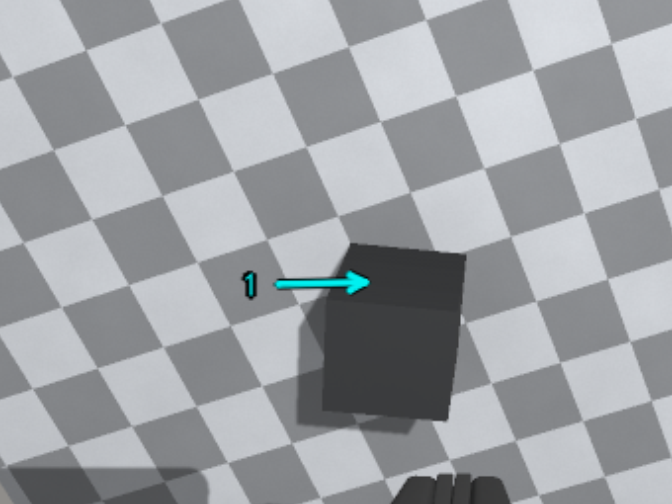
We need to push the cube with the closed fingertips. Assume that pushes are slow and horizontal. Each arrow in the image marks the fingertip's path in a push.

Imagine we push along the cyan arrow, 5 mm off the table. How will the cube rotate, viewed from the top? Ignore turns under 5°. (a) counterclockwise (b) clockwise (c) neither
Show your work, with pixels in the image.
The push goes from (278, 284) to (365, 282).
In the image, it goes mostly right.
The center of mass is at (397, 329). Projected to the push's height, it's at (402, 308).
The push's line passes above the center of mass.
Pushing right, above the center of mass, turns it clockwise.
Answer: b
